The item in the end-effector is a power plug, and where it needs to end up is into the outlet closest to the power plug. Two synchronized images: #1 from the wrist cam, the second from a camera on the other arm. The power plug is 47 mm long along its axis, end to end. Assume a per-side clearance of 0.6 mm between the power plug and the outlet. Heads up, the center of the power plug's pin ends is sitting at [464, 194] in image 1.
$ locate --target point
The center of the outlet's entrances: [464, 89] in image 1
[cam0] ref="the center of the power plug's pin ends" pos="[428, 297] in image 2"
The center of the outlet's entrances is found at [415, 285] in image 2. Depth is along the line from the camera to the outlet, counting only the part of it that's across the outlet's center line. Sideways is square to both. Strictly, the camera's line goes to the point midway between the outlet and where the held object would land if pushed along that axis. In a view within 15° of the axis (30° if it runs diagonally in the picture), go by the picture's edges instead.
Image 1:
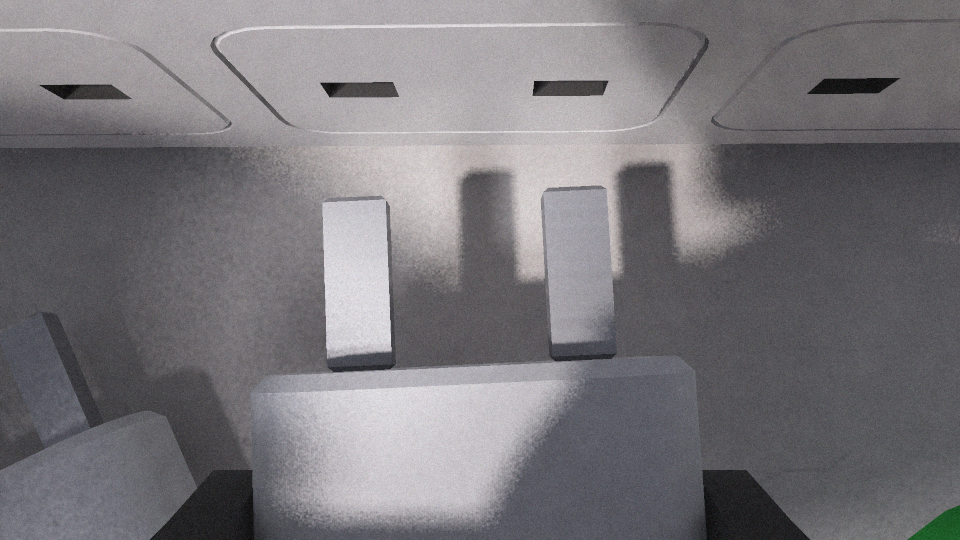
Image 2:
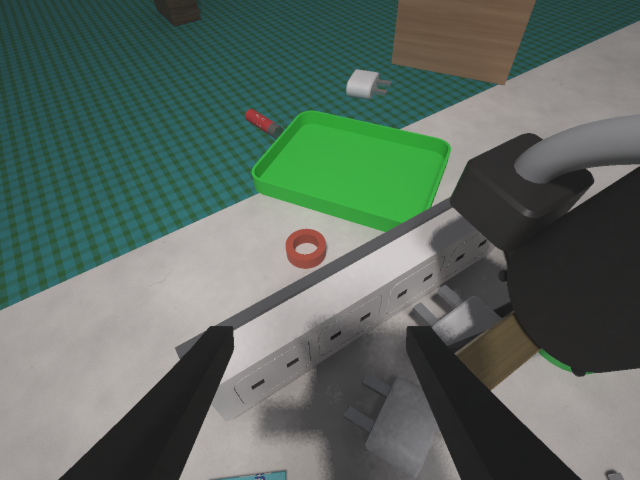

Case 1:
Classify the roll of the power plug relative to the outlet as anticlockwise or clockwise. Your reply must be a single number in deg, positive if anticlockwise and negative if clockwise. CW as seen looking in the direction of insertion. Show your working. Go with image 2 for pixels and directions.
Across its tip, its midline runs from [412, 308] to [444, 285]
Matched to the outlet, that would run from [412, 309] to [444, 285]
So it's rolled about 2° clockwise
So: -2

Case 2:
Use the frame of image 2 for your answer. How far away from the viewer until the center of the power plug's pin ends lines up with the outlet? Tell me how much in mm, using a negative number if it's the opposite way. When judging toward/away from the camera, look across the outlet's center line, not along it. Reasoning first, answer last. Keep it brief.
Image 2: tip at [428, 297], outlet at [415, 285]
Image 1: tip at [464, 194], outlet at [464, 89]
Let g be the gap along the axis, d the offset away from image 2's camera, and s the offset to the right in image 2
s ≈ 1.0 mm
In image 2 it looks 10.4 mm out along the axis: 0.95 g + 0.32 d = 10.4
In image 1 it looks 0.0 mm across the axis (right is positive): 0.53 d + 0.85 s = 0.0
Solving: g = 11.5 mm, d = -1.6 mm
So: 1.6

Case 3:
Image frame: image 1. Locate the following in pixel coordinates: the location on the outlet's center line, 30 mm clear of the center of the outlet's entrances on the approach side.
[463, 376]

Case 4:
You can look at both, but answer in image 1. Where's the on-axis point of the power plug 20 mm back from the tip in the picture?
[473, 392]

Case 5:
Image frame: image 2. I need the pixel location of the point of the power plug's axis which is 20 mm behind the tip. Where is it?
[453, 320]

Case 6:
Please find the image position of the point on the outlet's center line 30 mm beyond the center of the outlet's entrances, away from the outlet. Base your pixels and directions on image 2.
[449, 320]

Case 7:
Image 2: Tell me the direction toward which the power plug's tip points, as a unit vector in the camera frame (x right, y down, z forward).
[-0.58, -0.61, 0.53]

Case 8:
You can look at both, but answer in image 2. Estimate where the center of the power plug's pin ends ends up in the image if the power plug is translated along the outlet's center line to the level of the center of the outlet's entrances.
[415, 284]

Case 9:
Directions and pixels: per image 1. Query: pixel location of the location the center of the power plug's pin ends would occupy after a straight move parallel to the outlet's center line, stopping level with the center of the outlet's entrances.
[465, 83]
